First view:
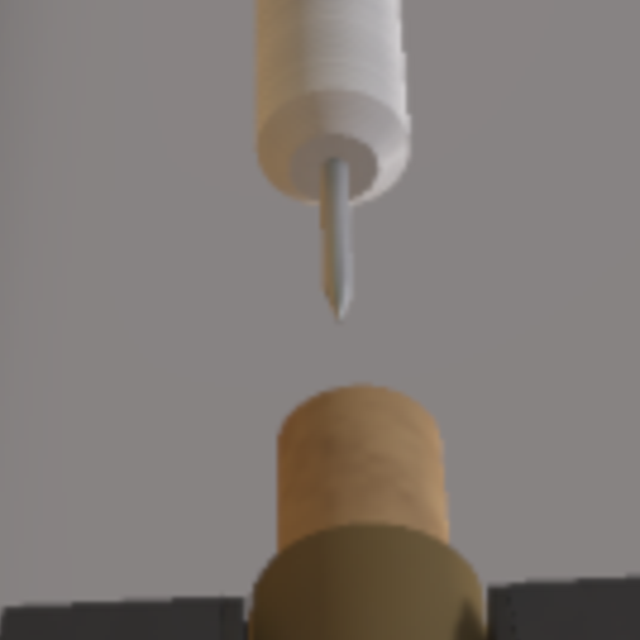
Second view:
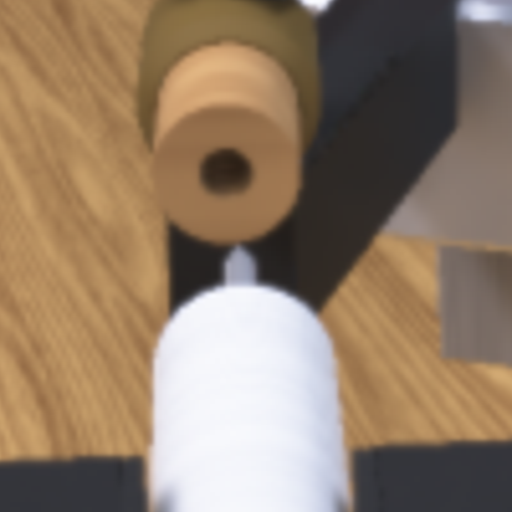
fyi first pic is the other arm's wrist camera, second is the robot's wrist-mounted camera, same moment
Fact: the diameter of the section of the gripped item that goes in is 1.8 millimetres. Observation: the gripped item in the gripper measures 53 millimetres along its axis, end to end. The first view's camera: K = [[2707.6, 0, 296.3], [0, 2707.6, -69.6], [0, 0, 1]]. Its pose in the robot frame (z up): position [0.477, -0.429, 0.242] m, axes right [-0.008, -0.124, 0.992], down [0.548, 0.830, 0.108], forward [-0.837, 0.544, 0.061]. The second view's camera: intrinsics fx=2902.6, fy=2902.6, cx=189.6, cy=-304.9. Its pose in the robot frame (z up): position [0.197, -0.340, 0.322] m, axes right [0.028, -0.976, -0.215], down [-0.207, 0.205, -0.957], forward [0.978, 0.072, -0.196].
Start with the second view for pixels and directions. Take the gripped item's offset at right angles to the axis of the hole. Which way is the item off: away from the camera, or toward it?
away
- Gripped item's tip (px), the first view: [339, 320]
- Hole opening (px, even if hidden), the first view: [358, 446]
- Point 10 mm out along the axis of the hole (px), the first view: [352, 325]
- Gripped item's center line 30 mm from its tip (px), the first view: [327, 14]
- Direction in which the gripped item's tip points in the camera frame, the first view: [0.01, 0.57, -0.82]
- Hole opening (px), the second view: [226, 174]
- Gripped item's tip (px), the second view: [239, 248]
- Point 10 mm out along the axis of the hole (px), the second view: [224, 240]
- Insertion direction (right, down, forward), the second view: [0.02, -0.23, 0.97]
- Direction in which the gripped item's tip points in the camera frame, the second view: [0.00, -0.23, 0.97]
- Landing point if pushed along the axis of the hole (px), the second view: [240, 184]
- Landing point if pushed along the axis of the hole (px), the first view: [344, 435]
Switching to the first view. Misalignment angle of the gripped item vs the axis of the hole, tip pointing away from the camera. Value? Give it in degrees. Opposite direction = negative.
1
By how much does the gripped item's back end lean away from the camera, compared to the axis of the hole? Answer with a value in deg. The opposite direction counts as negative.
-1
